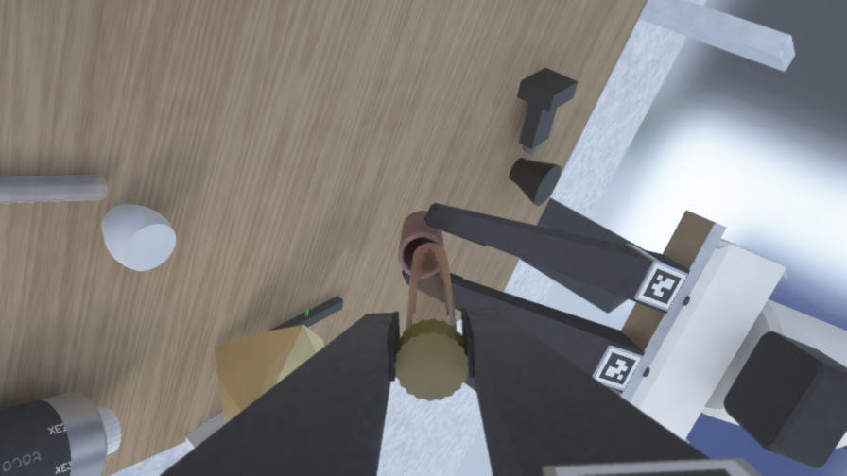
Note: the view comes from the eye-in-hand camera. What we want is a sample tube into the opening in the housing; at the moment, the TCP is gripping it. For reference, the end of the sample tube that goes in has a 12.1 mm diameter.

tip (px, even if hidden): (430, 259)
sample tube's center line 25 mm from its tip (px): (430, 281)
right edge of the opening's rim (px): (440, 255)
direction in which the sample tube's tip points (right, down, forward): [0.01, -0.23, 0.97]
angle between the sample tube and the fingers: 7°
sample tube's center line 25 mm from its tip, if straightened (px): (431, 281)
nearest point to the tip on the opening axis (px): (421, 258)
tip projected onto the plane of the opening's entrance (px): (430, 256)
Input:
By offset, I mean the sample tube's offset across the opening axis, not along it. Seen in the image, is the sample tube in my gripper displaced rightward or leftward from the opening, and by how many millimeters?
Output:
Rightward, 3 mm
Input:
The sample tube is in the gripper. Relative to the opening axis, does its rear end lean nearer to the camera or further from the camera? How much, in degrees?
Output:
0°
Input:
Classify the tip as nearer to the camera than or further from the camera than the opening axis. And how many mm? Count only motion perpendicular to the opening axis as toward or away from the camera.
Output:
0 mm
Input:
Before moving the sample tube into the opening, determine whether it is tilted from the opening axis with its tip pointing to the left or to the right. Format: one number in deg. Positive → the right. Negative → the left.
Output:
0
